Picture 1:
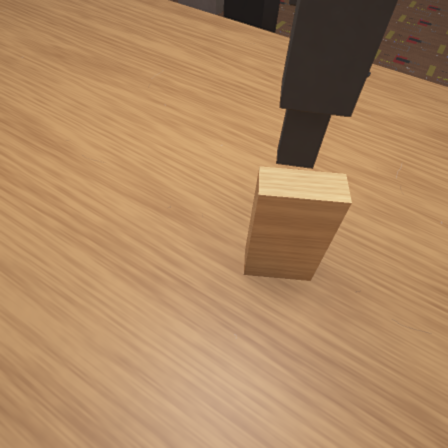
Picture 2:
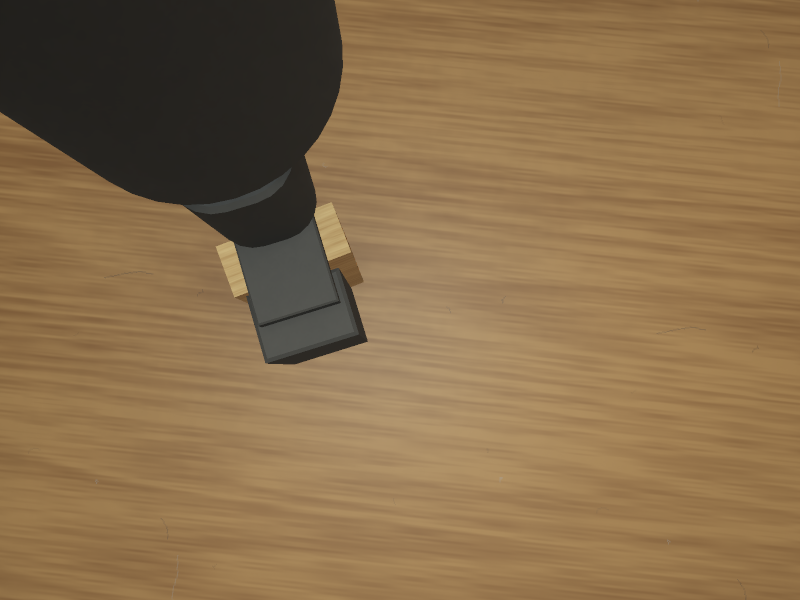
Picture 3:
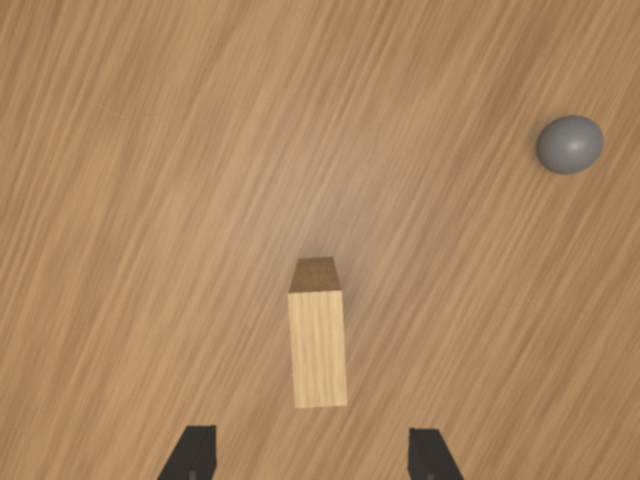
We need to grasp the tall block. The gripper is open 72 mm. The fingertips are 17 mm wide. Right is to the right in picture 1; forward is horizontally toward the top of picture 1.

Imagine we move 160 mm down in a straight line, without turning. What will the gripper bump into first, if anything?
The tall block
